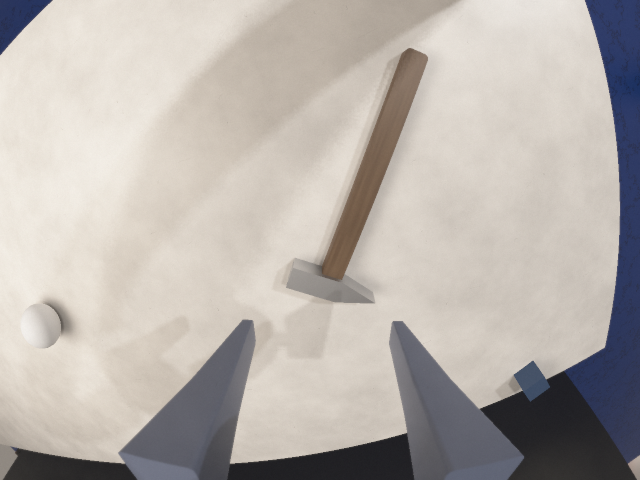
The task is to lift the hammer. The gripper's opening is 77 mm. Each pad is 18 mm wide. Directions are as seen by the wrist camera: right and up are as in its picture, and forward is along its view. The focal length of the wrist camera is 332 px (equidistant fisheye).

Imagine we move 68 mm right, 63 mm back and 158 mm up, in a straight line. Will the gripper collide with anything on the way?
No
